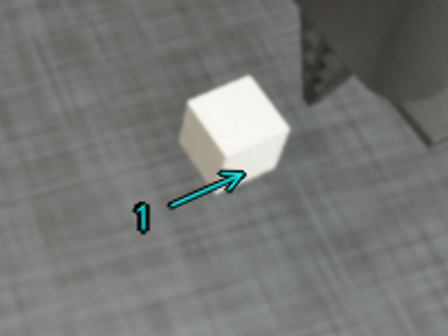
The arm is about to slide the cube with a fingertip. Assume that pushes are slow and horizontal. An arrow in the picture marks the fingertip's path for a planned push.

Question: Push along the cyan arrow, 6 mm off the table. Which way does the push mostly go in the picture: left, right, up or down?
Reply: right

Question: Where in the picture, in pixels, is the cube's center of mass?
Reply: [232, 135]

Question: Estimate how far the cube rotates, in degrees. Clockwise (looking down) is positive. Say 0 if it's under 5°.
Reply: -23
